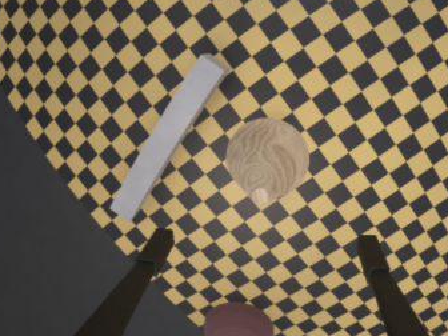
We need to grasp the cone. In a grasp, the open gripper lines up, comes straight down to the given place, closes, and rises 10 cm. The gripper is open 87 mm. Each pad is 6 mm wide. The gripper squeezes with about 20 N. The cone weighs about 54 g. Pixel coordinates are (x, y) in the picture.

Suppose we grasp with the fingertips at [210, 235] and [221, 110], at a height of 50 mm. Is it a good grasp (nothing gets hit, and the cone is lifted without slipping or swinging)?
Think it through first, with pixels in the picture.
Way in: clear.
Between the pads: nothing. They close 15 mm to the side of it.
Answer: No
